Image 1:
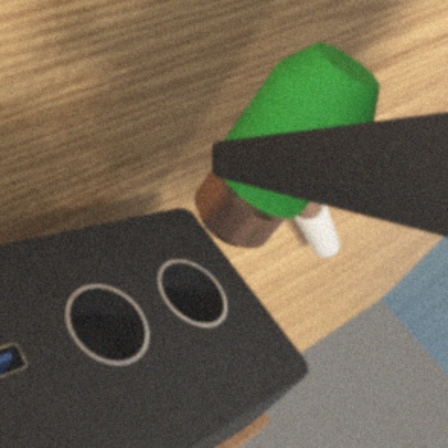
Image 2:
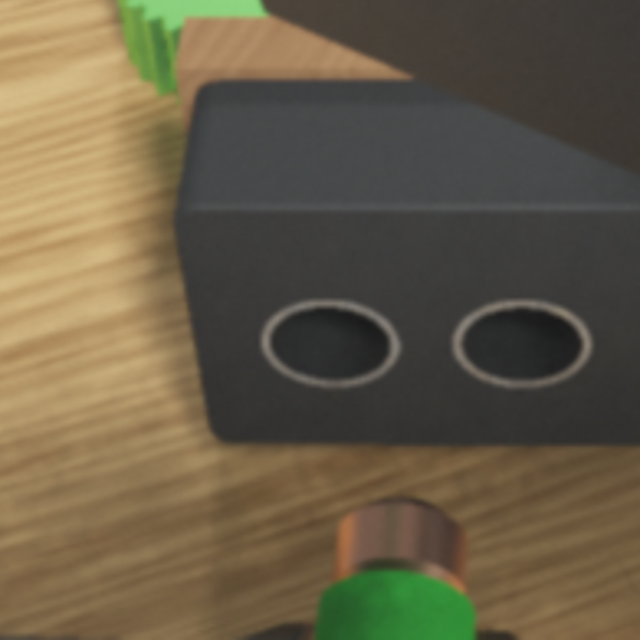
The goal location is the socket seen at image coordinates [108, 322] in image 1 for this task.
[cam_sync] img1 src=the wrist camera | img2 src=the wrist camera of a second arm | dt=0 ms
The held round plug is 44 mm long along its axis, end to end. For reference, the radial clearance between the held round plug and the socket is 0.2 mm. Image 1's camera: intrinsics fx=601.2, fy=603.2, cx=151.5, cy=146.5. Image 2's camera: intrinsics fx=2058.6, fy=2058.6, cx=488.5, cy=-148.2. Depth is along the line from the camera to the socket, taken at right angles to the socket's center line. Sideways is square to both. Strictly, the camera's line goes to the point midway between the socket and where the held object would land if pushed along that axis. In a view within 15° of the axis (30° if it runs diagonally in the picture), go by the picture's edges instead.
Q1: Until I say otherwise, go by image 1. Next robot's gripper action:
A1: Tilt the held round plug's back end 2 degrees toward the viewer, pivoting on its tip. Move the held round plug 7.1 mm to the left and 15.3 mm toward the viewer. Then slide it straight in.
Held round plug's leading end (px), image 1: (224, 224)
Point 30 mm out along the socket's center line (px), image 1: (169, 240)
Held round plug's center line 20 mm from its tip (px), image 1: (274, 159)
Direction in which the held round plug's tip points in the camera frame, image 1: [-0.46, 0.74, 0.49]
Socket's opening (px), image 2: (522, 344)
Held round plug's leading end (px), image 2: (404, 521)
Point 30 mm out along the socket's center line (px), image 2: (521, 514)
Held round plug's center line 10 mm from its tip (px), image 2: (398, 585)
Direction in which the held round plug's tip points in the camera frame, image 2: [0.05, -0.66, 0.75]
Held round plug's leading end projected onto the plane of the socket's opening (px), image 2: (414, 343)
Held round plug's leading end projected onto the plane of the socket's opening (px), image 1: (159, 305)
